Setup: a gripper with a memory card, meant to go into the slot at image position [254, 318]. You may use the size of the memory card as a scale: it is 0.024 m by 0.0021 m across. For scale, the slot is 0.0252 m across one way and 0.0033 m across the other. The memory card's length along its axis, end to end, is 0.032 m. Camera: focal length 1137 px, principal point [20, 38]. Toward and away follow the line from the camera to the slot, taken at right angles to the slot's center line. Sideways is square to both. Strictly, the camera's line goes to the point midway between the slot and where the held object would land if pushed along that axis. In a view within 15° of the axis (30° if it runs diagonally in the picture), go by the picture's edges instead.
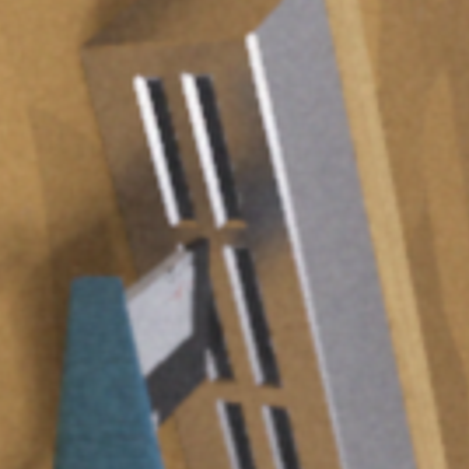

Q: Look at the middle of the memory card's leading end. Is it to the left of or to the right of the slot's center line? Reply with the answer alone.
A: Left
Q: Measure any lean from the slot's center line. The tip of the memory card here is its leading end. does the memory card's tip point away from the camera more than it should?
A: yes
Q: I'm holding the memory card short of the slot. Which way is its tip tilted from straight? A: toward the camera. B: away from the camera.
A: B
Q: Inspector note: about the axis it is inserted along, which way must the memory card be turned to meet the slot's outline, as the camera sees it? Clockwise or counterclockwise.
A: counterclockwise
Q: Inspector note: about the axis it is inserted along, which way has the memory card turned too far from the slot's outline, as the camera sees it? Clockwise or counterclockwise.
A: clockwise
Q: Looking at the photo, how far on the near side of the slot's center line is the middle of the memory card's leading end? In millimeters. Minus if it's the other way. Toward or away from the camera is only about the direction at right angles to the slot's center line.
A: 3.1
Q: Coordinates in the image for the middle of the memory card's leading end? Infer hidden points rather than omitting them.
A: [203, 306]
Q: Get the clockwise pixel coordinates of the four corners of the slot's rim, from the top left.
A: [229, 250], [248, 251], [279, 384], [260, 383]
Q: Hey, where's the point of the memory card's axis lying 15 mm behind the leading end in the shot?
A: [159, 346]
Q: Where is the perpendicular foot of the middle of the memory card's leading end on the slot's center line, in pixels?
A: [237, 347]
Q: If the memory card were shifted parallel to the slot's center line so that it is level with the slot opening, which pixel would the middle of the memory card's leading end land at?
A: [221, 279]
